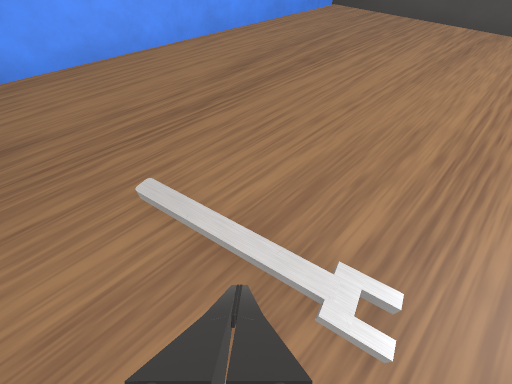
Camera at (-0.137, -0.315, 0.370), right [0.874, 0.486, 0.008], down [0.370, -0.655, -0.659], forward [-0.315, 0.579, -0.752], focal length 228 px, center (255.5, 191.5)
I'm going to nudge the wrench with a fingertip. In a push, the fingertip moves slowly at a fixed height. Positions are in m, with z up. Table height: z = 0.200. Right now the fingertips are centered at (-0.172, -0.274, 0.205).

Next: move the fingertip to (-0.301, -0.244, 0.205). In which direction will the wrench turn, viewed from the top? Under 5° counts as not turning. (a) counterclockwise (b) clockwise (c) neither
c
